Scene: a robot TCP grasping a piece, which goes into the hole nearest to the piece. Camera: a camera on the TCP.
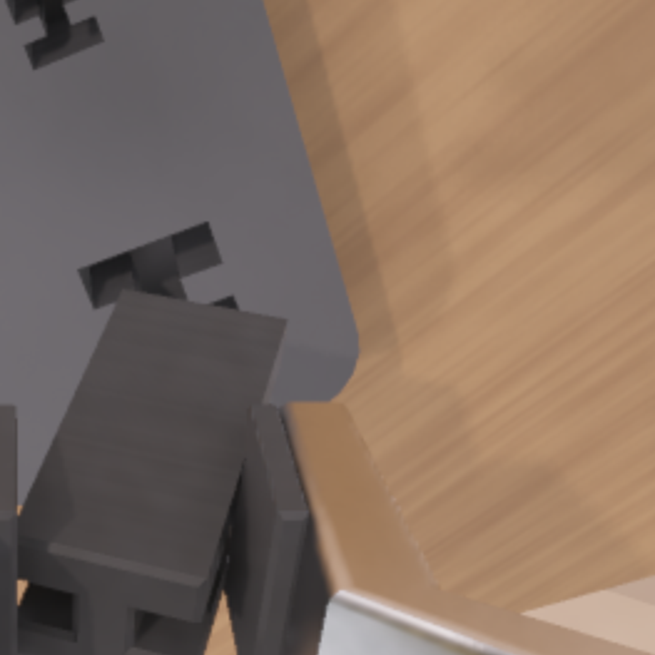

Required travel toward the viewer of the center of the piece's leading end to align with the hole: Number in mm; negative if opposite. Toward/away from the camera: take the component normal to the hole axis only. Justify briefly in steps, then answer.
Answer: Tip at (198, 365), hole at (163, 302)
Gap along the axis ≈ 30.7 mm
Pushed straight in, it lands at (167, 225)
Its miss has a component of 74.2 px toward the viewer
Scale that way ≈ 7.65 px/mm
Offset = 74.2 / 7.65 = 9.7 mm
Answer: -9.7
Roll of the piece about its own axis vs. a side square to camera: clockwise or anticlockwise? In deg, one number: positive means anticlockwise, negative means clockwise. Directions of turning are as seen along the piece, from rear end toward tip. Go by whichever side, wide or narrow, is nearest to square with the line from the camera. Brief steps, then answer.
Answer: Across its tip, its midline runs from (126, 351) to (272, 379)
Square to the camera, that would run from (128, 340) to (269, 390)
So it's rolled about 11° anticlockwise
Answer: 11
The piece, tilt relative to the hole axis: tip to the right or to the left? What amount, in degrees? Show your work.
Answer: Tip at (198, 365)
30 mm back along its center line: (114, 591)
If it were straight, that would be at (242, 565)
The difference has a component of 132.3 px to the left
At about 12.58 px/mm, that's 132.3 / 12.58 = 10.5 mm
Its rear end leans asin(10.5 / 30) = 20° that way, so its tip points to the right
Answer: right, 20°
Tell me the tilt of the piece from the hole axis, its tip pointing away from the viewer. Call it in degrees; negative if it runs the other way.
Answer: -4
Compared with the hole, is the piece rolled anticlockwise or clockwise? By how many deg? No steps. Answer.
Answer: clockwise, 23°
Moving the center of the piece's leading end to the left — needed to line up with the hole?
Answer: yes
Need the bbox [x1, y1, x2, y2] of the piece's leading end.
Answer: [124, 291, 280, 434]
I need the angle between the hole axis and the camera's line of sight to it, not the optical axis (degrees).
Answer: 29°
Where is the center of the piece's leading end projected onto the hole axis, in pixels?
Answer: (192, 450)
